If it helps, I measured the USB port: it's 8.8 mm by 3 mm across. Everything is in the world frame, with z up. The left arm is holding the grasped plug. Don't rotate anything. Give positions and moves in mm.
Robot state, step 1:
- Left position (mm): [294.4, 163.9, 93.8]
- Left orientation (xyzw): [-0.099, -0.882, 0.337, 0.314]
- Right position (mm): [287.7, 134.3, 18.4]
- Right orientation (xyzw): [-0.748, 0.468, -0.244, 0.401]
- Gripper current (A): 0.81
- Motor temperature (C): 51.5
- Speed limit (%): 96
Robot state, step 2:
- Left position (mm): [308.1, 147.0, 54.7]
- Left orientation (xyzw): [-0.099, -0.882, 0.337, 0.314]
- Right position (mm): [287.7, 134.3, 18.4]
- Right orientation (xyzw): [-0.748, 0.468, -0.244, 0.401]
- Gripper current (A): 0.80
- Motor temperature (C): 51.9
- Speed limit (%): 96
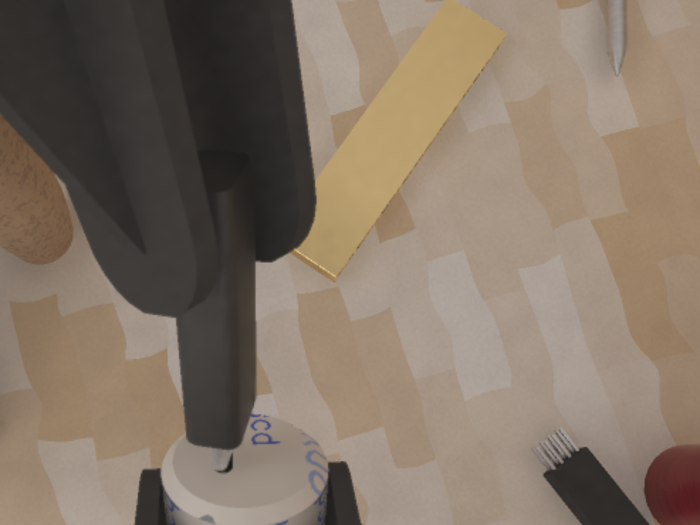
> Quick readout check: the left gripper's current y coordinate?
147.0

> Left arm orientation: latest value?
[-0.099, -0.882, 0.337, 0.314]
